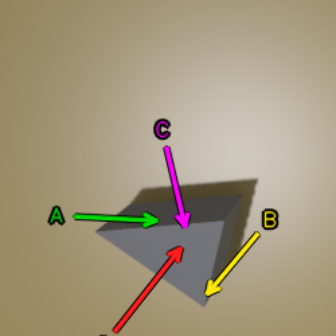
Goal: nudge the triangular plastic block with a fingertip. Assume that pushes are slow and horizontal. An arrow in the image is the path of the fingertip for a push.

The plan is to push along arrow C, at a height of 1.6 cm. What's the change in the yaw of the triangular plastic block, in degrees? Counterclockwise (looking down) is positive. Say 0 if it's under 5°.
0
